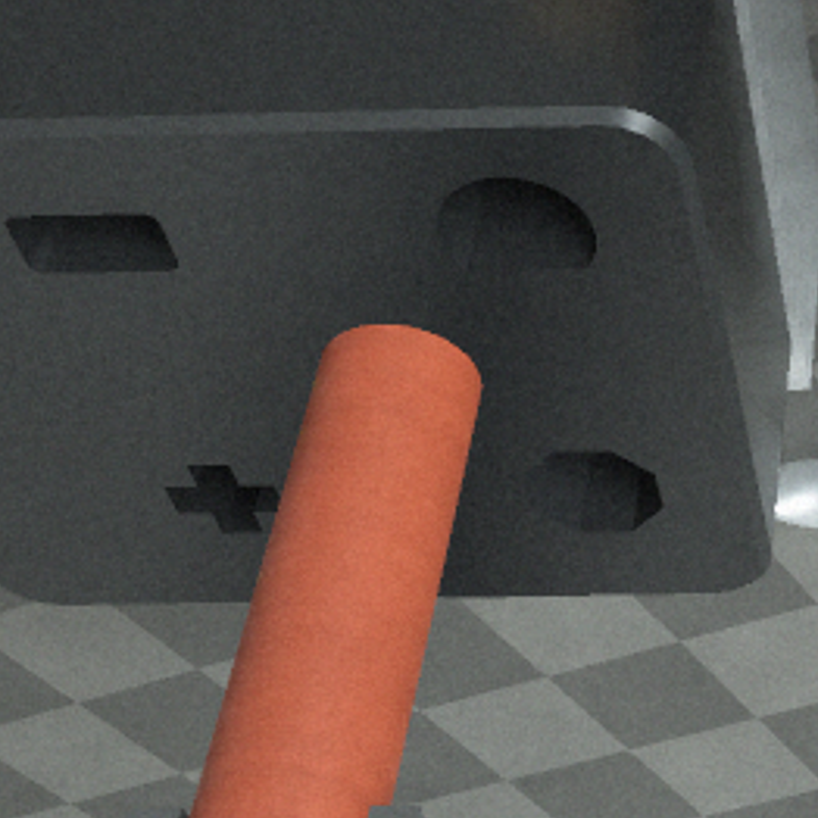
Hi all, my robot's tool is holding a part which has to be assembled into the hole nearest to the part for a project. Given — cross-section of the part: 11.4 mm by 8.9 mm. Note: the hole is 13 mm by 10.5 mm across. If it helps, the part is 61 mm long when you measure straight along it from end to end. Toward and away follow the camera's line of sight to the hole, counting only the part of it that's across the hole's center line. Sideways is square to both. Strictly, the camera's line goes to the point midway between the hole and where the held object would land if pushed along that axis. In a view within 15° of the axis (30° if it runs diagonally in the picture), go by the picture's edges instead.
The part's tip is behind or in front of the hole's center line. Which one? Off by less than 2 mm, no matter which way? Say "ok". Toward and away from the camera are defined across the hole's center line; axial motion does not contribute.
In front
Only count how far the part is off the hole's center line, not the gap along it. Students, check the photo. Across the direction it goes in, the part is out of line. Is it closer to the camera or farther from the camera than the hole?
Closer
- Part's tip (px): (401, 377)
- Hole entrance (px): (516, 235)
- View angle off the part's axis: 51°
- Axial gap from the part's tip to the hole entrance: 22.2 mm
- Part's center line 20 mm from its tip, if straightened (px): (343, 605)
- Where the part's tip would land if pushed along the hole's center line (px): (455, 166)
